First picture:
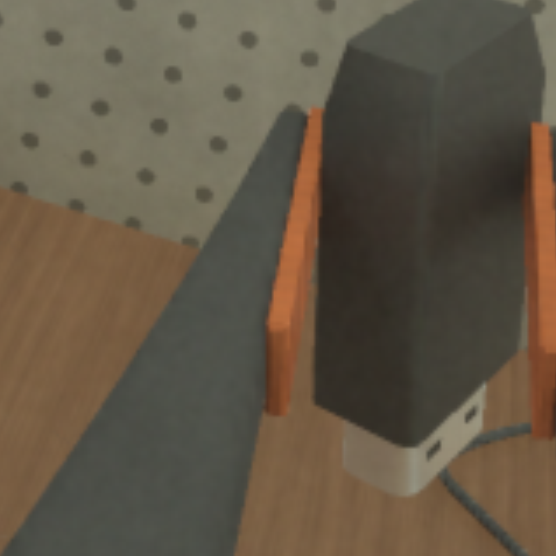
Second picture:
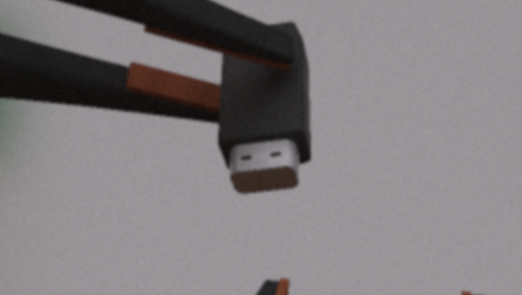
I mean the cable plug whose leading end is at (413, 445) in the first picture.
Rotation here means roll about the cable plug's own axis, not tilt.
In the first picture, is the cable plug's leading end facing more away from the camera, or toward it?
away
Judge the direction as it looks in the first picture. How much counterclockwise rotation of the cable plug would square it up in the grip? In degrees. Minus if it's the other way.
31
